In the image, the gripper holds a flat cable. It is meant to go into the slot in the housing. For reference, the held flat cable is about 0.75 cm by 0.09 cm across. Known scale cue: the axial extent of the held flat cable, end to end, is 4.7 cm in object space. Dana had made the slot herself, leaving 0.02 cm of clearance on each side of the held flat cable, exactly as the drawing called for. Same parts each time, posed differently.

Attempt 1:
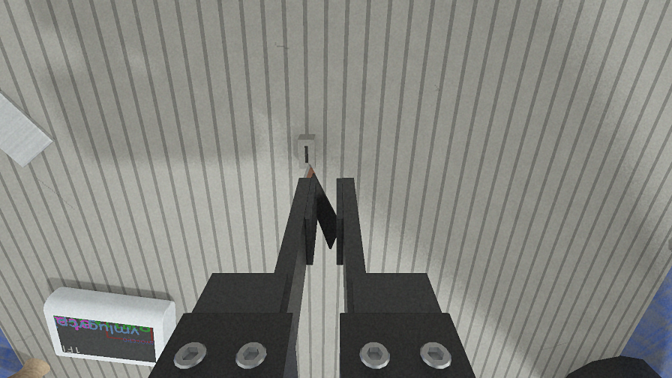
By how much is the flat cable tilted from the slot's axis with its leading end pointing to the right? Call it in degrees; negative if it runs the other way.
-13
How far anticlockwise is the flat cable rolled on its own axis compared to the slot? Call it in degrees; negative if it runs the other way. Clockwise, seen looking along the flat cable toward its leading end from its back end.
-22
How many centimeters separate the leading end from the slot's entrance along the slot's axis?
2.19 cm

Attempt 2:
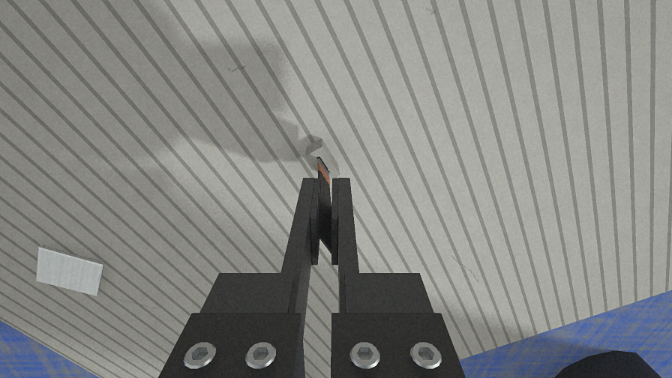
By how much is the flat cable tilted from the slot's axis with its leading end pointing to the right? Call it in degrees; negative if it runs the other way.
0
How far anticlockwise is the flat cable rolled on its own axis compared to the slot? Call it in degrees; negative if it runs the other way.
0
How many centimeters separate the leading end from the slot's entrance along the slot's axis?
0.04 cm
